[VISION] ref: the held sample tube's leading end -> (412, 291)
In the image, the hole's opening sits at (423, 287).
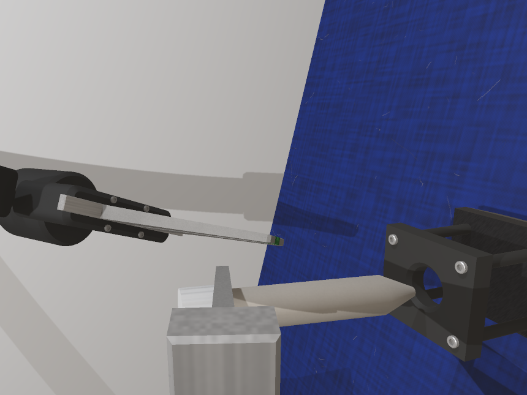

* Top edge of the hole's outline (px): (417, 267)
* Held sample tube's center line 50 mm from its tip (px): (296, 303)
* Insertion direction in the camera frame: [0.94, -0.10, 0.33]
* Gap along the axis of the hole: 5.5 mm
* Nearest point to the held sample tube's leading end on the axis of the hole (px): (412, 289)
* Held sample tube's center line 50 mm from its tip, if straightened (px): (304, 312)
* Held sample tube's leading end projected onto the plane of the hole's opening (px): (423, 289)
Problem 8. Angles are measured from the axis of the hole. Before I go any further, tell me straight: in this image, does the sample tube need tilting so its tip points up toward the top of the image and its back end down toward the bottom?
Yes
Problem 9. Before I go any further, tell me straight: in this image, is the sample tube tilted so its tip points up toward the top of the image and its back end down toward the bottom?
No
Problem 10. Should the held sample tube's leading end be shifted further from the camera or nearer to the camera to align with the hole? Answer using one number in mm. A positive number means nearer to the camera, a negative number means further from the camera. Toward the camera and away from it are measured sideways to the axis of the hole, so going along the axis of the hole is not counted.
0.4
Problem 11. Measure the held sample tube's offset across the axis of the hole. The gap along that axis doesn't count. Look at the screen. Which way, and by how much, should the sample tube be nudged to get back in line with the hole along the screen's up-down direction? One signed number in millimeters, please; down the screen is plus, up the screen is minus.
-0.8 mm
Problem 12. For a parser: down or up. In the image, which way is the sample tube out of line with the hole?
down
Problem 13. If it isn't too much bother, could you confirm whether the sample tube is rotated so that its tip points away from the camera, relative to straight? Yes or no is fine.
No
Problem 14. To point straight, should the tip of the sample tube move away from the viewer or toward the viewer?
away
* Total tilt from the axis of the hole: 8°
